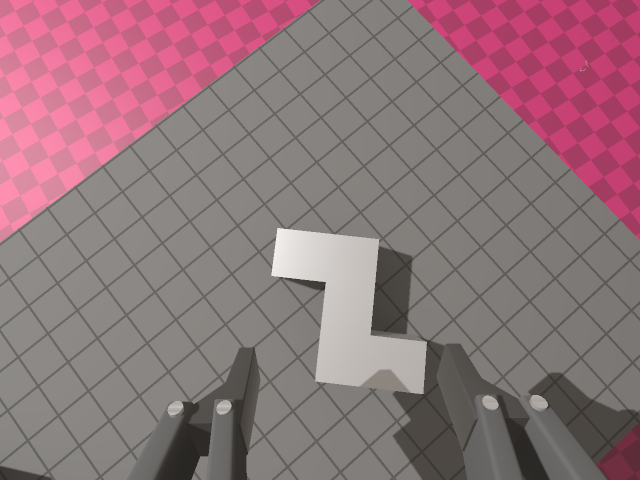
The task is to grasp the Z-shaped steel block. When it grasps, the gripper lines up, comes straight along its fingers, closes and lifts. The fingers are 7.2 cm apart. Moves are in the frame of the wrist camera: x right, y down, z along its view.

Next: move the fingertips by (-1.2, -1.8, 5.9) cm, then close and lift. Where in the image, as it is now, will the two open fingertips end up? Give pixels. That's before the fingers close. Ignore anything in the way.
(256, 294) and (382, 292)

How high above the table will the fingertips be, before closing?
2.0 cm

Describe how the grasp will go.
It's held firmly, and lifts cleanly.

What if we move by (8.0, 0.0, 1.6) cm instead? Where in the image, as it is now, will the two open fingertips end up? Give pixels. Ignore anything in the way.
(446, 351) and (609, 348)

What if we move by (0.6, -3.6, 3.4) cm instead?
(282, 265) and (428, 263)

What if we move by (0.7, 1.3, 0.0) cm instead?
(274, 398) and (457, 395)

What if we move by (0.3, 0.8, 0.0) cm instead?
(264, 385) and (447, 382)

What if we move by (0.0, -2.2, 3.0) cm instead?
(269, 294) and (417, 292)
